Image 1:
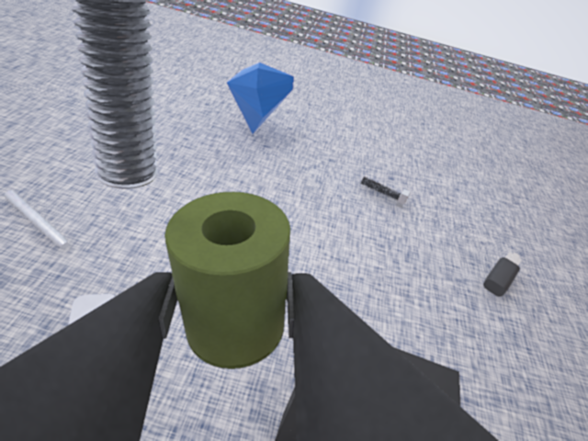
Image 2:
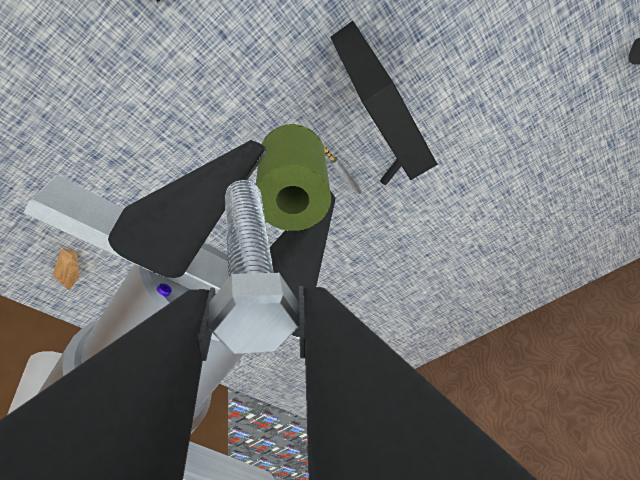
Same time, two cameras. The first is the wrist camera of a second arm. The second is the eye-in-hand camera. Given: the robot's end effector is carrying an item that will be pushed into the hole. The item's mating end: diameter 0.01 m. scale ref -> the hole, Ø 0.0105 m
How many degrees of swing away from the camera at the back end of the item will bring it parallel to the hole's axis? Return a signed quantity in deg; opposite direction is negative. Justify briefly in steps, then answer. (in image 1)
Tip at [127, 175]
20 mm back along its center line: [116, 53]
If it were straight, that would be at [95, 55]
The difference has a component of 2.1 px away from the camera
At about 2.32 px/mm, that's 2.1 / 2.32 = 0.9 mm
Its back end leans asin(0.9 / 20) = 3° that way, so its tip points toward the camera
=> -3
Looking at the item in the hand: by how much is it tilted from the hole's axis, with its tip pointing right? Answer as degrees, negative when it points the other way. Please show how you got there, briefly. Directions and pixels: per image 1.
Tip at [127, 175]
20 mm back along its center line: [116, 53]
If it were straight, that would be at [95, 55]
The difference has a component of 20.0 px right
At about 7.64 px/mm, that's 20.0 / 7.64 = 2.6 mm
Its back end leans asin(2.6 / 20) = 7° that way, so its tip points left
=> -7
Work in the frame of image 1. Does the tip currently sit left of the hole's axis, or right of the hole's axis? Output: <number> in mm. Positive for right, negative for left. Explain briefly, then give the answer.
Tip at [127, 175], hole at [228, 226]
Gap along the axis ≈ 12.0 mm
Pushed straight in, it lands at [141, 227]
Its miss has a component of 86.4 px left
Scale that way ≈ 5.35 px/mm
Offset = 86.4 / 5.35 = 16.1 mm
=> -16.1
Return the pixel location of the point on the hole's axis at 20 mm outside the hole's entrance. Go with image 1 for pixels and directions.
[222, 134]
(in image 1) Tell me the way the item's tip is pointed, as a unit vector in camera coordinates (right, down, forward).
[-0.16, 0.80, 0.57]
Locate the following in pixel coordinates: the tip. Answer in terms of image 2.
[243, 194]
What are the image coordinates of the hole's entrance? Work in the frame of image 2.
[292, 200]
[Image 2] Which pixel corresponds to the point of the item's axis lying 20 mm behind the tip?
[247, 237]
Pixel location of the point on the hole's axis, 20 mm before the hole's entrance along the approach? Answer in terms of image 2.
[292, 238]
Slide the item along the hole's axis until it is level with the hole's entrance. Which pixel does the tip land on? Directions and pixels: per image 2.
[246, 174]
